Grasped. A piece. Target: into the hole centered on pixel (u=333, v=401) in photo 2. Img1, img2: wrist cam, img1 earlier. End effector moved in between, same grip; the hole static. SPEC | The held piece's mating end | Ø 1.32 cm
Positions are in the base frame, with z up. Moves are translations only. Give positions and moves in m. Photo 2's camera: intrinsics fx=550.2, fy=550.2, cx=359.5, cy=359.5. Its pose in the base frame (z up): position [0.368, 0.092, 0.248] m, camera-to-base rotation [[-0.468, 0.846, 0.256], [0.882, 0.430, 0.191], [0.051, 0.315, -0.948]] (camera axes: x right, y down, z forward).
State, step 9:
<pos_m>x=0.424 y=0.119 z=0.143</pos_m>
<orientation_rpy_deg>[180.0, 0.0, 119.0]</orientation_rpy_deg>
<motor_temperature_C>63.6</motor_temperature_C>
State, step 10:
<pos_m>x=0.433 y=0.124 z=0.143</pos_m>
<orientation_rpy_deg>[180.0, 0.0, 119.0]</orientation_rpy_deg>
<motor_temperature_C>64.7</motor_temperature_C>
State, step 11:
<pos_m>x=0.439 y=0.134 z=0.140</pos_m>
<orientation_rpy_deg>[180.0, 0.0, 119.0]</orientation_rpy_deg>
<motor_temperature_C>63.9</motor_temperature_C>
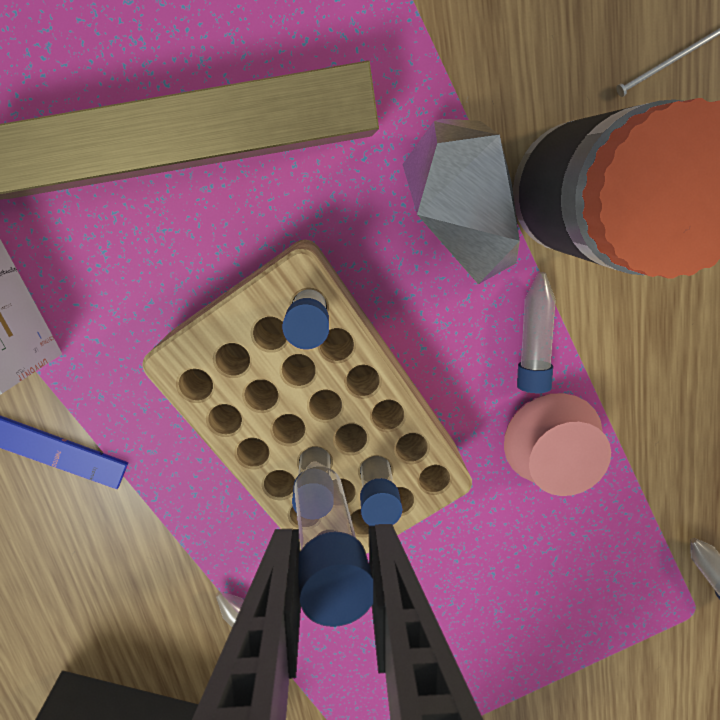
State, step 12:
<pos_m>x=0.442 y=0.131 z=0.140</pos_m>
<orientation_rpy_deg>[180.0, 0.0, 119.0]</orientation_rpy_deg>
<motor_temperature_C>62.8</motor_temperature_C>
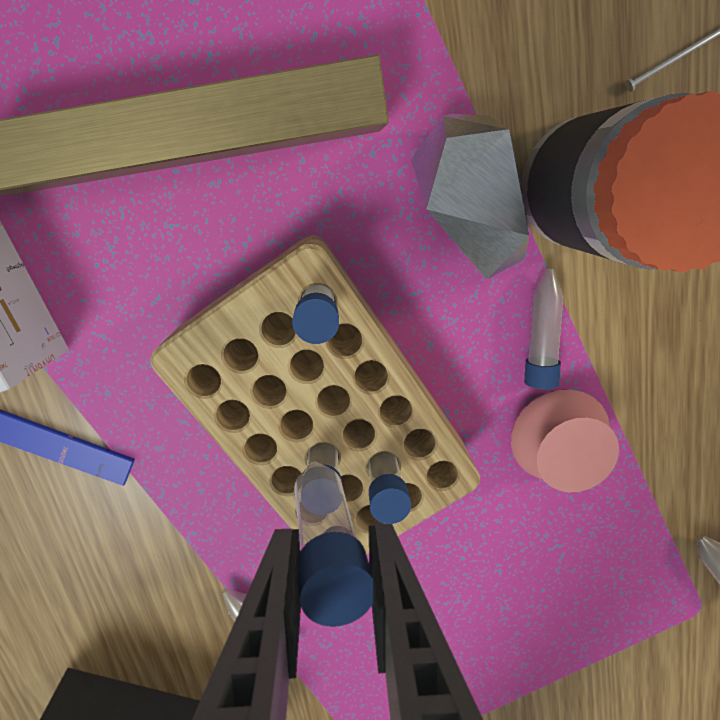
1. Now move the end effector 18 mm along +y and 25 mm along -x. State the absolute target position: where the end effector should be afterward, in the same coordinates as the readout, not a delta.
x=0.417 y=0.149 z=0.140
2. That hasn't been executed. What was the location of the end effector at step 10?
x=0.433 y=0.124 z=0.143
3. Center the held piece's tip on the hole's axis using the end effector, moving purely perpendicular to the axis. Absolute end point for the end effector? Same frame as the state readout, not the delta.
x=0.445 y=0.139 z=0.140
